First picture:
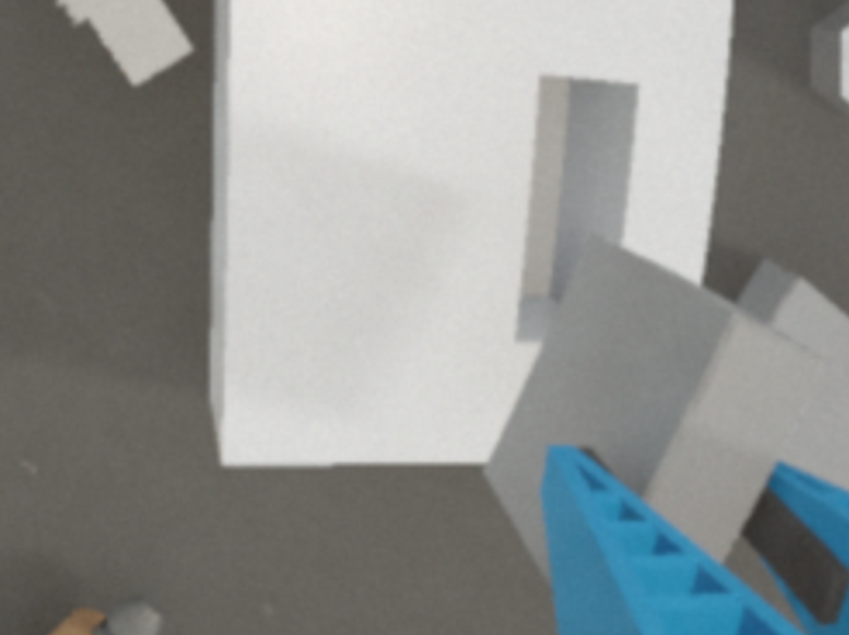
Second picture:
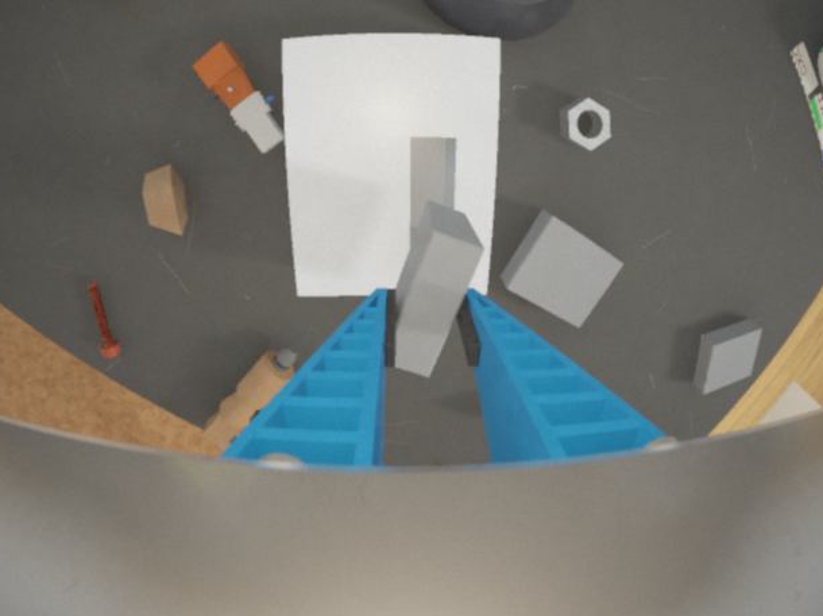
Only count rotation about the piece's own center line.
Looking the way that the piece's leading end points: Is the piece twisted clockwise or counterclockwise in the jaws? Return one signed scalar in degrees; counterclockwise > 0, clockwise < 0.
-19

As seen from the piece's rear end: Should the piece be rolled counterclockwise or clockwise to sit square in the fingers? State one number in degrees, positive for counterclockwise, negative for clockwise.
19

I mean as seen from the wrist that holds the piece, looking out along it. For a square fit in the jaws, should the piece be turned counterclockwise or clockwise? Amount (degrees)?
Counterclockwise, 19°

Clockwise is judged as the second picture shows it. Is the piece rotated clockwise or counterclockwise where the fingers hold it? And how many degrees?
Clockwise, 19°
